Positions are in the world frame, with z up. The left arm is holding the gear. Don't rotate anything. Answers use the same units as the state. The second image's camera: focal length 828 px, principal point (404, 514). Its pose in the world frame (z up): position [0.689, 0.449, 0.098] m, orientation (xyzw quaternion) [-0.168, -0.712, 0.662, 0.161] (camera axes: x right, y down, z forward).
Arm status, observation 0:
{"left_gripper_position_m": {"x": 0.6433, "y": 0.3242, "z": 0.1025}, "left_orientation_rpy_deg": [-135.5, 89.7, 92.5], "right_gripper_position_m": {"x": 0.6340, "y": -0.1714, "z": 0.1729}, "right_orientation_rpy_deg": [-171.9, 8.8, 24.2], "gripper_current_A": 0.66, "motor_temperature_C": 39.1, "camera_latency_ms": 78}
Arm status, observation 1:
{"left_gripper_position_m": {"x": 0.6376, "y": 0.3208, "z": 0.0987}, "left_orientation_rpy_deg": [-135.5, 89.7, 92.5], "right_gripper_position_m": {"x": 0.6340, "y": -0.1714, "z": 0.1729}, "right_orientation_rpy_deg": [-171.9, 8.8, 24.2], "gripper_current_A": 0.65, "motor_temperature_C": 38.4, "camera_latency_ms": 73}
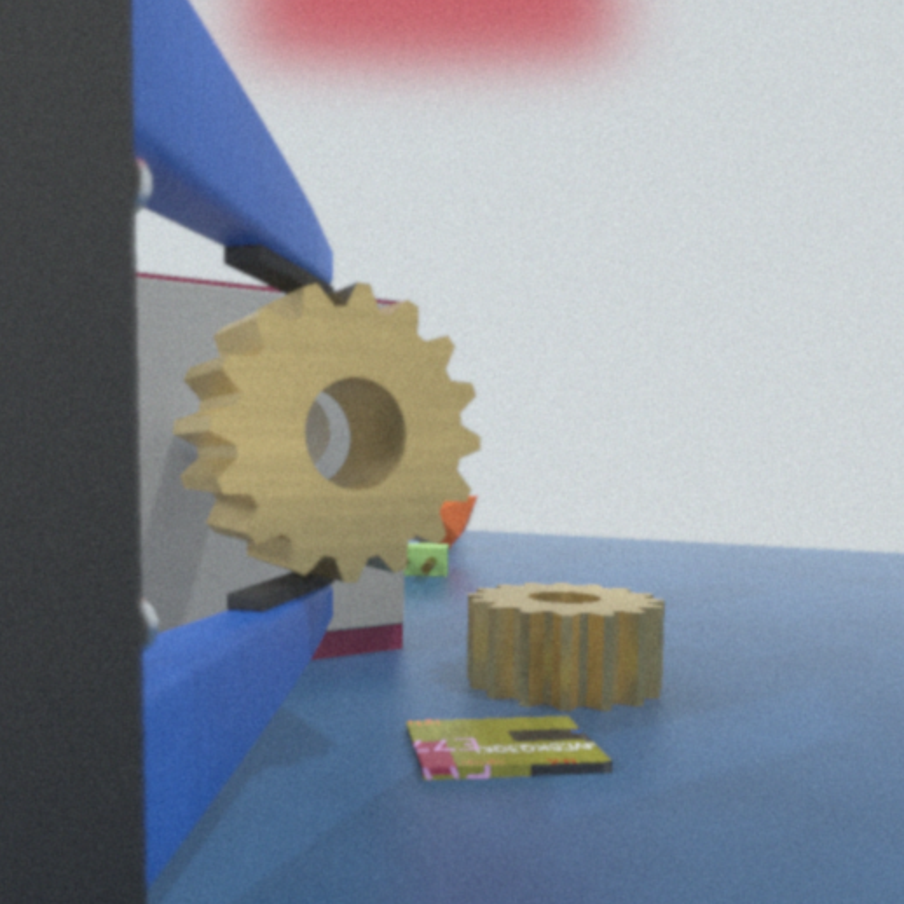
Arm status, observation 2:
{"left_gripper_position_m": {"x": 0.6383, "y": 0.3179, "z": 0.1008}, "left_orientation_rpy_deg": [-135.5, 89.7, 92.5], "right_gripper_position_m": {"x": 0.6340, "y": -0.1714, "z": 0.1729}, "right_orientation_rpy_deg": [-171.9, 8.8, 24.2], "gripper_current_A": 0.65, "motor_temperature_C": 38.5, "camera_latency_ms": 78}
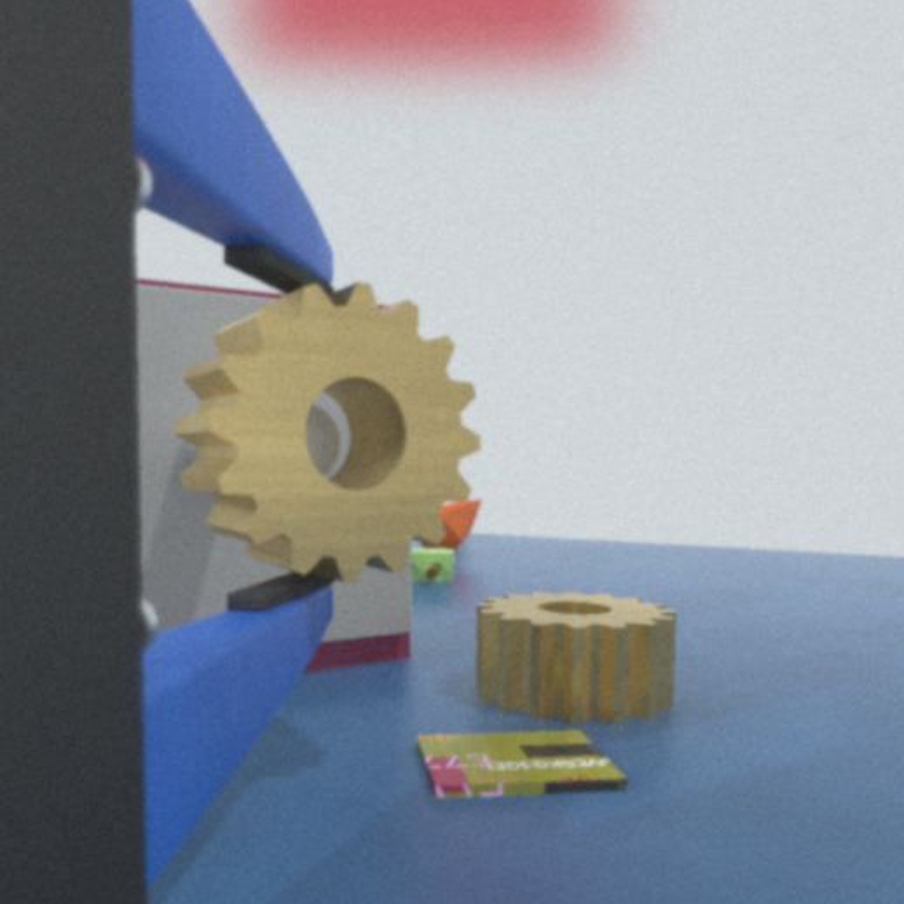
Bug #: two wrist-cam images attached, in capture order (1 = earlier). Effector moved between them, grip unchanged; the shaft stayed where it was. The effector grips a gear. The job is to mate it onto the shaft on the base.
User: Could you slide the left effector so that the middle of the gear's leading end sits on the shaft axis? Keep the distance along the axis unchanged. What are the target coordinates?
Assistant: {"x": 0.6385, "y": 0.3179, "z": 0.0998}
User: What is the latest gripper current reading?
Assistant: 0.65 A
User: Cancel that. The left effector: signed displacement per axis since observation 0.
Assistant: {"x": -0.0050, "y": -0.0063, "z": -0.0017}
